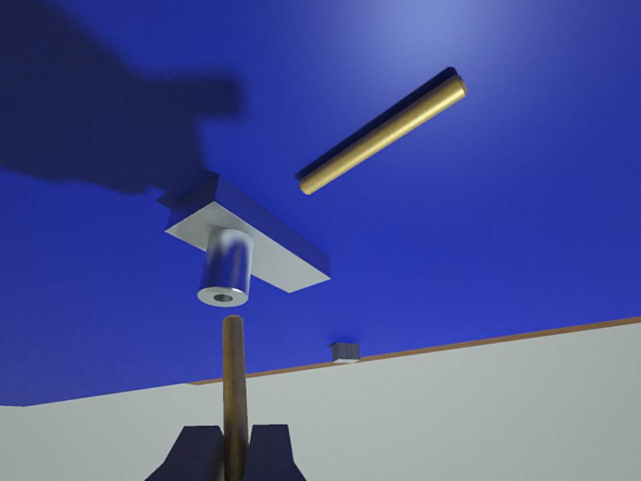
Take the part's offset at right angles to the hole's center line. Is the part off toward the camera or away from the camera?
toward the camera

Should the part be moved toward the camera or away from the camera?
away from the camera

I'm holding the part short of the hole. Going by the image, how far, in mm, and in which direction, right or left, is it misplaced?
4.3 mm, right

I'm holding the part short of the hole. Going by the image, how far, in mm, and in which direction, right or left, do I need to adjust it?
4.3 mm, left

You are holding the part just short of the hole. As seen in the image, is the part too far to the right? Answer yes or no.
Yes

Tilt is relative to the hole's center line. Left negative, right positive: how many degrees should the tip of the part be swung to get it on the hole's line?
8°
